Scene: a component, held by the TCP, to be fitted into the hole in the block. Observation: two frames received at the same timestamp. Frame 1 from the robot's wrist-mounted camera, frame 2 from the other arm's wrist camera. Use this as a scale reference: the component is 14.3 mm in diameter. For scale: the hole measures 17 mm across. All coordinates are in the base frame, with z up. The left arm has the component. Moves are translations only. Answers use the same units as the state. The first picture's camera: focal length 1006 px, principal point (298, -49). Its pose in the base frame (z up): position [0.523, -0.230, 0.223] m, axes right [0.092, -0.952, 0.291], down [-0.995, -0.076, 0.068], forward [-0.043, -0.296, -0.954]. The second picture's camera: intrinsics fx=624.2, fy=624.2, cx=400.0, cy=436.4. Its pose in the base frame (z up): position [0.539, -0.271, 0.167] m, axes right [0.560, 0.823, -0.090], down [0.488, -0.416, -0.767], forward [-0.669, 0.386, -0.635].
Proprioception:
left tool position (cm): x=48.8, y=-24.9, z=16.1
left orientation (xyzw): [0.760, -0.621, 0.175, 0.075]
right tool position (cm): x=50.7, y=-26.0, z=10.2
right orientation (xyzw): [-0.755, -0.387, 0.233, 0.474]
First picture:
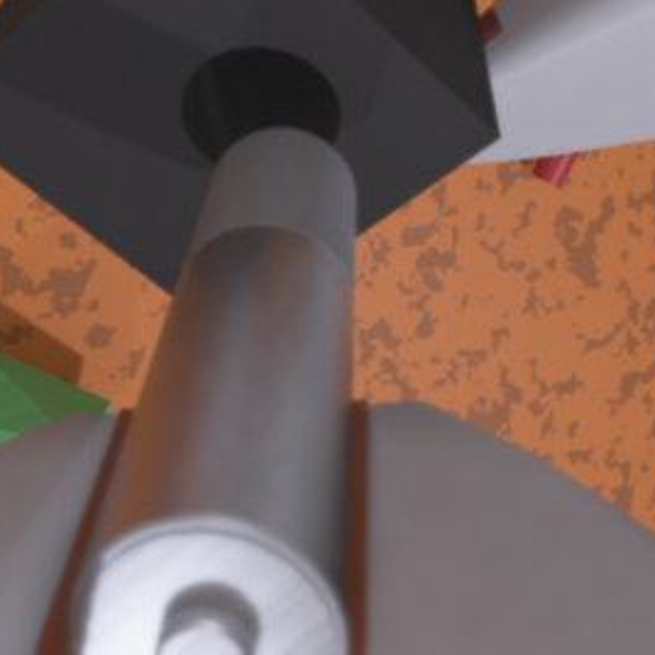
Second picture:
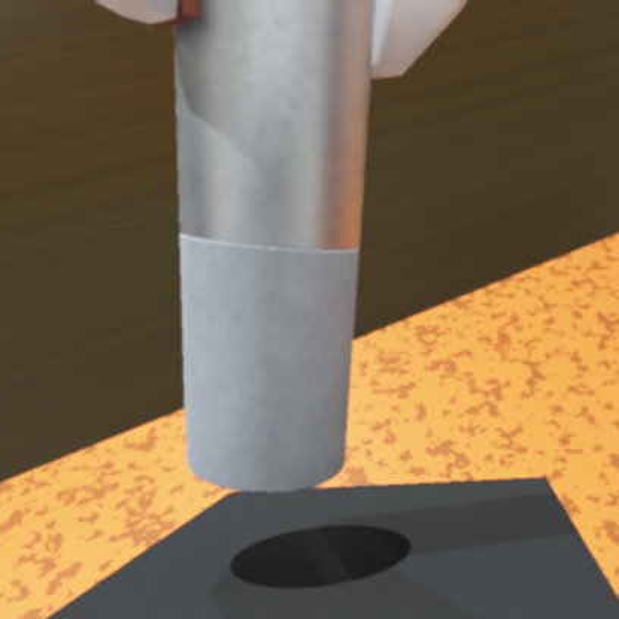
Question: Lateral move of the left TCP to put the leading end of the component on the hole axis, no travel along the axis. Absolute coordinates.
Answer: x=49.0, y=-24.6, z=16.1
